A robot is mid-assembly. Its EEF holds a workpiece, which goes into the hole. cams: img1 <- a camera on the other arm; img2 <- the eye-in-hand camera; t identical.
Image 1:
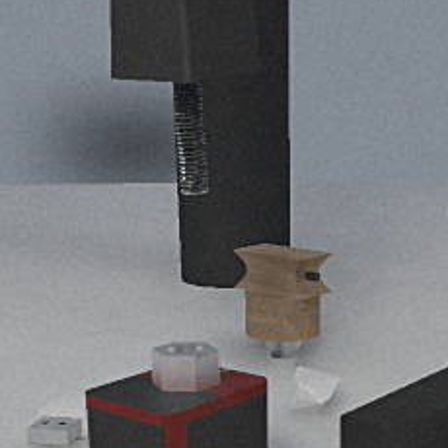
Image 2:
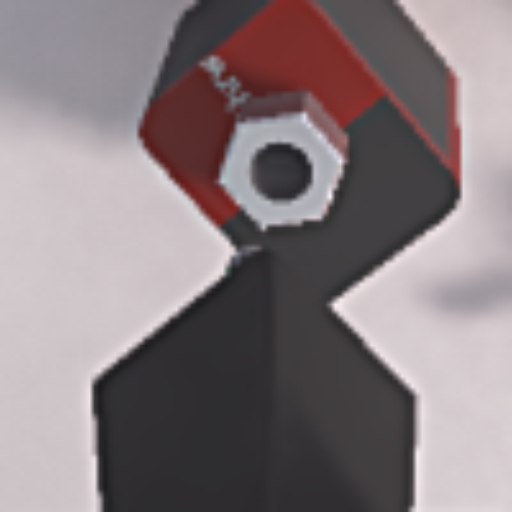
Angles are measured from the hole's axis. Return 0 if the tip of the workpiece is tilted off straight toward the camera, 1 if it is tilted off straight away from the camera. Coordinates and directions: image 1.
1
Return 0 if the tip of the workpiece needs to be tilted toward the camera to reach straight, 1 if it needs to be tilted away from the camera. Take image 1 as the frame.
0
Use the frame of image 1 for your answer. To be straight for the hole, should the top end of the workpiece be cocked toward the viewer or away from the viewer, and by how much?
Away from the viewer, 6°
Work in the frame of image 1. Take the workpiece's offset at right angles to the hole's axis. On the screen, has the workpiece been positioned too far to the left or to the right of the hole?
It has been positioned too far to the right.
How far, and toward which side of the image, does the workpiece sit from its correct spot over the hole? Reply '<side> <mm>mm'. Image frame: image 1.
right 3.4mm
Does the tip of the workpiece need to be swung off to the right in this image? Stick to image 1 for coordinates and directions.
No.
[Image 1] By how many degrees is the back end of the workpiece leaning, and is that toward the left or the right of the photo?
2°, toward the left.
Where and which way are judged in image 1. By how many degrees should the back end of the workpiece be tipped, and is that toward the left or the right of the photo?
2°, toward the right.
